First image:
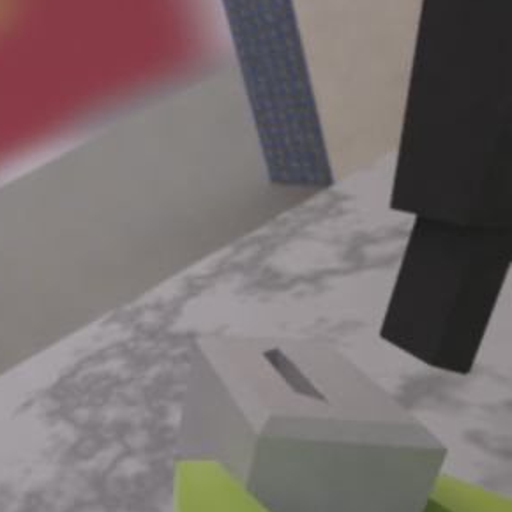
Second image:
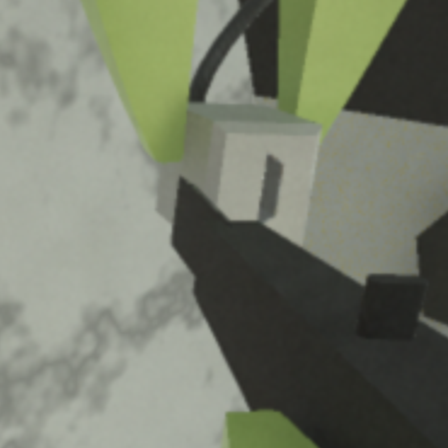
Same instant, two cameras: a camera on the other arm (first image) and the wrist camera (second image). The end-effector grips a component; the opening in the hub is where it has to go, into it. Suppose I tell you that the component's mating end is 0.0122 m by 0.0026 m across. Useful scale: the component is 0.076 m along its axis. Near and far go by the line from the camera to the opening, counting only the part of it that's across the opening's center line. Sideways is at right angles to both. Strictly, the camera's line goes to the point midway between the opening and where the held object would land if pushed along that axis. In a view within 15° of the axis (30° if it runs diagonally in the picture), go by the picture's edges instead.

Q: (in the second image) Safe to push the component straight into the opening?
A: Not yet. Tilt the component's tail end 6° toward the top of the picture, pivoting on its leading end. Shift the component 10.3 mm toward the top of the picture and 11.7 mm further from the camera. Then push it straight in.
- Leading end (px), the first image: (414, 351)
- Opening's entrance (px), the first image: (291, 371)
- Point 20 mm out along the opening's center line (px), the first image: (330, 215)
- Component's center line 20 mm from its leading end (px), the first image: (468, 191)
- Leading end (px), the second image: (182, 209)
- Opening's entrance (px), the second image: (270, 189)
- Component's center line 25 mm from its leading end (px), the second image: (251, 287)
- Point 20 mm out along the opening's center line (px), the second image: (350, 232)
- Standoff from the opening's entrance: 2.0 mm
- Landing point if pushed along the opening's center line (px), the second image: (177, 205)
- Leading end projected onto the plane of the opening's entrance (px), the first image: (409, 365)
